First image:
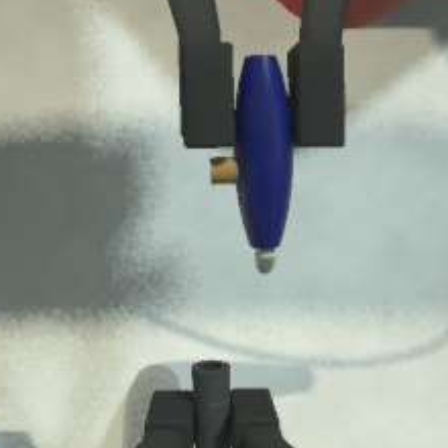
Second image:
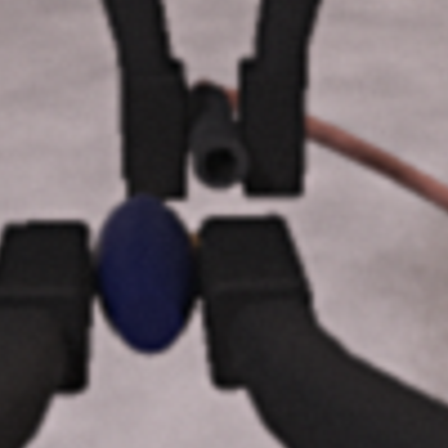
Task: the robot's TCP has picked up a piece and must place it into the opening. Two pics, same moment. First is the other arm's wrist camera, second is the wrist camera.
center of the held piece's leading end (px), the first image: [265, 272]
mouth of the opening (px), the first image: [210, 366]
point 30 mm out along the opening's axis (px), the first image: [206, 189]
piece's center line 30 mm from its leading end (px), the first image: [261, 86]
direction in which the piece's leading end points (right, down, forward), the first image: [0.04, 0.95, 0.32]
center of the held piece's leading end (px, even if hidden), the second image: [140, 209]
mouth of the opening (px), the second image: [219, 163]
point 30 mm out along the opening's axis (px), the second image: [242, 261]
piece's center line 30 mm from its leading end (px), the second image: [148, 304]
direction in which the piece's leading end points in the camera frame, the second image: [-0.02, -0.16, 0.99]
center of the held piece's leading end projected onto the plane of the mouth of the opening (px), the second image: [139, 161]
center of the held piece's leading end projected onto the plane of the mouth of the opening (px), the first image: [264, 365]

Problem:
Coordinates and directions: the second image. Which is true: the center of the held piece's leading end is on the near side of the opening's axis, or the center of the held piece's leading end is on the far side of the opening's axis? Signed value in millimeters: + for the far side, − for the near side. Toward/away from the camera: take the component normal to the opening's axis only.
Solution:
-2

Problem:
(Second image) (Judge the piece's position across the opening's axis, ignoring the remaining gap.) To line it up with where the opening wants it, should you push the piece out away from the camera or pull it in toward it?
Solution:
Push out

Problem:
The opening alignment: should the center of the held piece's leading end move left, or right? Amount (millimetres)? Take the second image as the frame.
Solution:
right, 9 mm

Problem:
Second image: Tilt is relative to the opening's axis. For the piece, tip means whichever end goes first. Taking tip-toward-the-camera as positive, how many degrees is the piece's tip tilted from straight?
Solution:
-5 degrees

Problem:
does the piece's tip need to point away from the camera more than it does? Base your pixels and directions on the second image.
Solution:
no

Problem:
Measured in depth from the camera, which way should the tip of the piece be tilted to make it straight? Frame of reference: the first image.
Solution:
Toward the camera

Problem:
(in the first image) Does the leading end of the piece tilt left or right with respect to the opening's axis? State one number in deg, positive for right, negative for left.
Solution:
1
